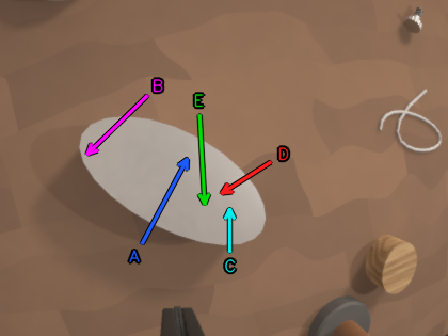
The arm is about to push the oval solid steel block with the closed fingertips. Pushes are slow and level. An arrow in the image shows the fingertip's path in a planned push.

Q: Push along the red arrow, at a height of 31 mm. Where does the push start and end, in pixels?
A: From (270, 162) to (222, 192)

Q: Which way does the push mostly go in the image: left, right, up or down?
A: left

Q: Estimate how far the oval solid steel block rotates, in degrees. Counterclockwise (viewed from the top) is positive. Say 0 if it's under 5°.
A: -13
